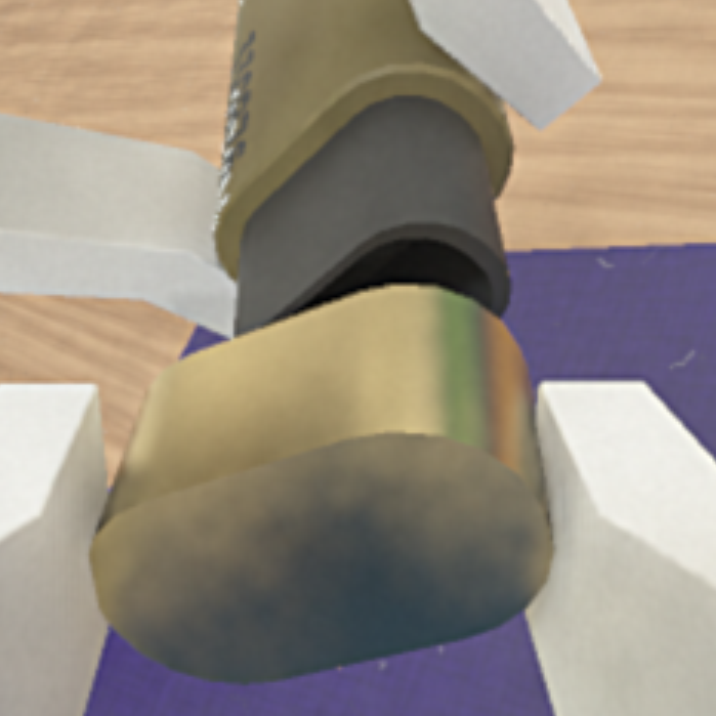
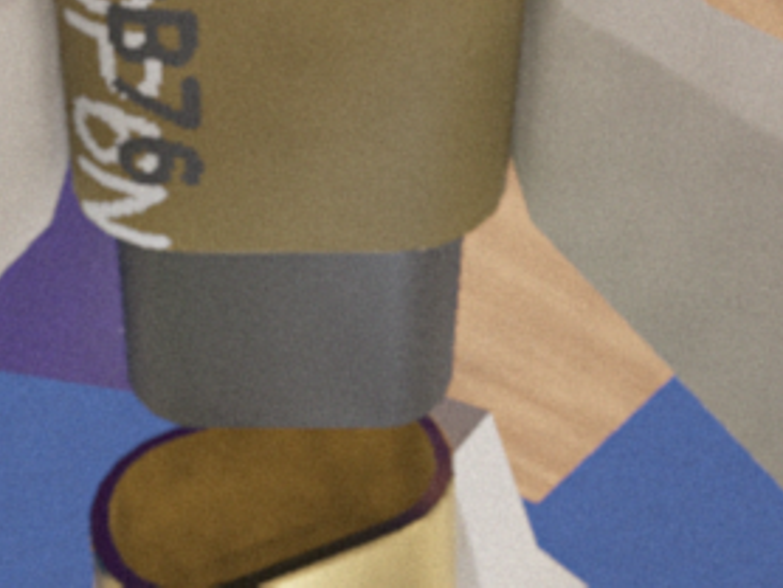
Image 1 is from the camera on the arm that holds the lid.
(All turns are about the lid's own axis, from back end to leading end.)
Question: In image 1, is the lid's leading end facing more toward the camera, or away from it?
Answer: away
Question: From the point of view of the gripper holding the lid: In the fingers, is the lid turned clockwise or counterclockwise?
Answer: counterclockwise
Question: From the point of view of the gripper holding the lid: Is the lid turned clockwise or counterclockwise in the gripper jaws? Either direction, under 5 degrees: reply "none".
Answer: counterclockwise
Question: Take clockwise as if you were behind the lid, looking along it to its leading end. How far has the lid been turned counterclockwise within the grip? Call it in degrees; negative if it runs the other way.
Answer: +25
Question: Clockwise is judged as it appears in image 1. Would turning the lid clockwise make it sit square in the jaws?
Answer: yes
